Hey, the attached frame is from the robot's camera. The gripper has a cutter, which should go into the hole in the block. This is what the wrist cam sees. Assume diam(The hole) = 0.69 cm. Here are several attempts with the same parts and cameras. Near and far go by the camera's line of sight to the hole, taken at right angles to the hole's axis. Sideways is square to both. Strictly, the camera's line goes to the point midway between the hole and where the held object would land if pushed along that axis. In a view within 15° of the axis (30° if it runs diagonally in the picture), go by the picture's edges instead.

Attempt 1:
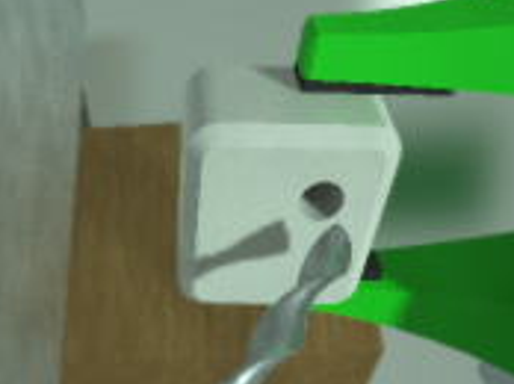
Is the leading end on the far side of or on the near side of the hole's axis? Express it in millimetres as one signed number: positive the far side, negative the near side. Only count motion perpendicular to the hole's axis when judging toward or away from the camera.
2.2

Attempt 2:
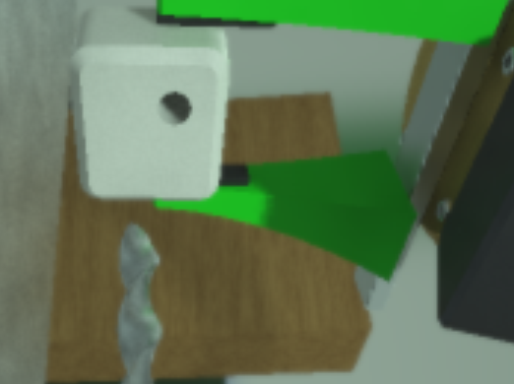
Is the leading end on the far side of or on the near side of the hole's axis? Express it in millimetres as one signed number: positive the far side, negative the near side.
0.3
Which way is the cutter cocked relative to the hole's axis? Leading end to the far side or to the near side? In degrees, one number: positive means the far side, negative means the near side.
2

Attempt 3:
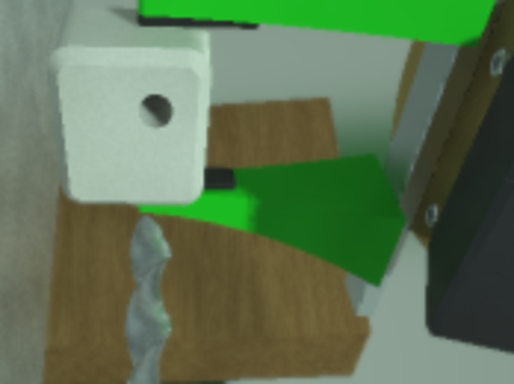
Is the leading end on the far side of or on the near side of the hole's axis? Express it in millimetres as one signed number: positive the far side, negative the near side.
0.1
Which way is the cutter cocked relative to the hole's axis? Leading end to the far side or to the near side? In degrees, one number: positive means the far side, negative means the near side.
0

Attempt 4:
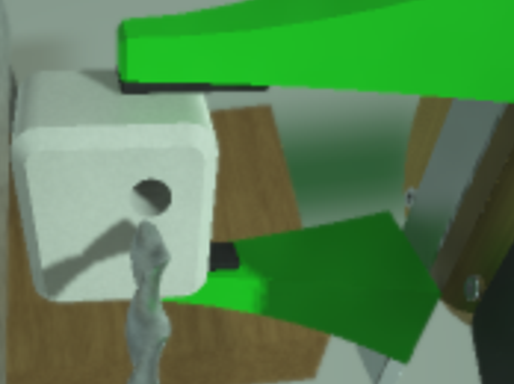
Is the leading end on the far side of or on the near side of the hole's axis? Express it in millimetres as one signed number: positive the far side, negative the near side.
4.3
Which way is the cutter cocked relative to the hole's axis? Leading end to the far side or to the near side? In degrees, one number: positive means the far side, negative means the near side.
1
